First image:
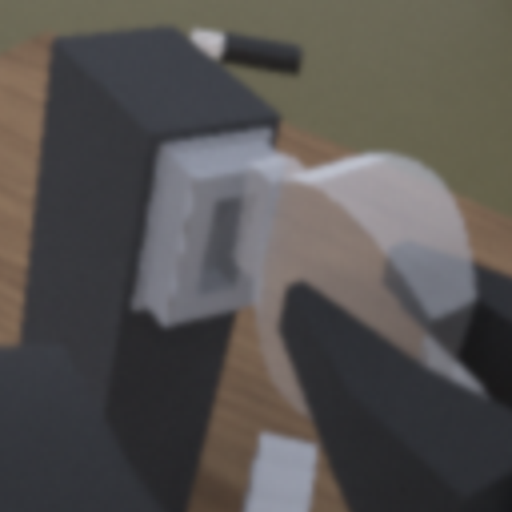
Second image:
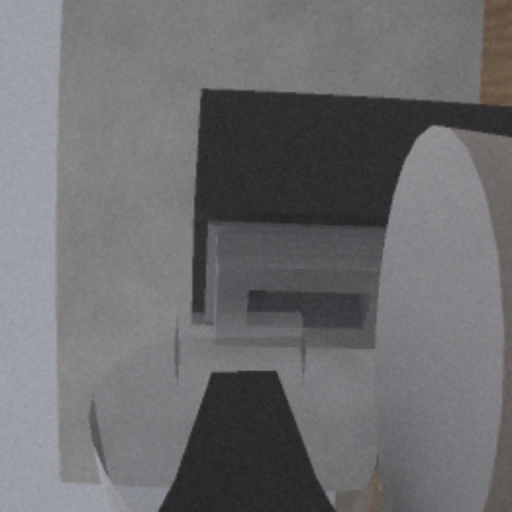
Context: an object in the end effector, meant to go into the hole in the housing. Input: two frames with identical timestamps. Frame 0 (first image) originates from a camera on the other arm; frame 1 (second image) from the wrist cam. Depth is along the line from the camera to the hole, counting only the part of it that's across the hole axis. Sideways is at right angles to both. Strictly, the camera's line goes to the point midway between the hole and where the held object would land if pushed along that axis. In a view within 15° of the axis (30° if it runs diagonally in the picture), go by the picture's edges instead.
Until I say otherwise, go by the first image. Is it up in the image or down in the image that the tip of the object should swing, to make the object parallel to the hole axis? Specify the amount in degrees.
4 degrees up
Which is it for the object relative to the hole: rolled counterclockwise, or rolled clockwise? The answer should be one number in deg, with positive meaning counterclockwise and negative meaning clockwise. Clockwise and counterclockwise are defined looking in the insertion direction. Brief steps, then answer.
Across its tip, its midline runs from (250, 252) to (265, 159)
Matched to the hole, that would run from (248, 253) to (268, 158)
So it's rolled about 4° counterclockwise
Final answer: 4
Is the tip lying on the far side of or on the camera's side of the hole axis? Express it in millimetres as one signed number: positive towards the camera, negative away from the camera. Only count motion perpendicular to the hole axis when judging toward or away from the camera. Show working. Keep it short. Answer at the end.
The first image: tip at (258, 207), hole at (225, 246)
The second image: tip at (239, 329), hole at (308, 310)
Let g be the gap along the axis, d the offset away from the first image's camera, and s the offset downward in the first image
s ≈ -10.8 mm
In the first image it looks -1.1 mm out along the axis: 0.76 g + 0.65 d + 0.02 s = -1.1
In the second image it looks 2.6 mm out along the axis: 0.72 g - 0.41 d + 0.56 s = 2.6
Solving: g = 6.7 mm, d = -9.2 mm
Final answer: 9.2
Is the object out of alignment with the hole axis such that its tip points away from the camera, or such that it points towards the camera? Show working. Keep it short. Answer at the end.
Tip at (258, 207)
50 mm back along its center line: (421, 345)
If it were straight, that would be at (405, 352)
The difference has a component of 7.7 px away from the camera
At about 2.81 px/mm, that's 7.7 / 2.81 = 2.7 mm
Its rear end leans asin(2.7 / 50) = 3° that way, so its tip points towards the camera
Final answer: Towards
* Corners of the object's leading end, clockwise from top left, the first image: (248, 164), (283, 154), (267, 246), (234, 258)
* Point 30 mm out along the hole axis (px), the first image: (303, 328)
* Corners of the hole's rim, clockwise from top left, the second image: (248, 290), (372, 293), (364, 329), (245, 326)
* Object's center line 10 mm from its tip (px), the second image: (240, 364)
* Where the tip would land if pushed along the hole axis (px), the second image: (239, 305)
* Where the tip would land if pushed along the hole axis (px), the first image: (241, 190)
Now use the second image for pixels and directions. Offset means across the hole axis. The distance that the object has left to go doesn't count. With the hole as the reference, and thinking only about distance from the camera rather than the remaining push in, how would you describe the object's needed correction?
Further from the camera
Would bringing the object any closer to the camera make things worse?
Yes
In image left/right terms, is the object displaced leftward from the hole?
Yes
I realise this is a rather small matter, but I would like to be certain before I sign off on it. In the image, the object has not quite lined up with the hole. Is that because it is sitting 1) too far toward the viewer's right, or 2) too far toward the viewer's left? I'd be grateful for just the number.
2
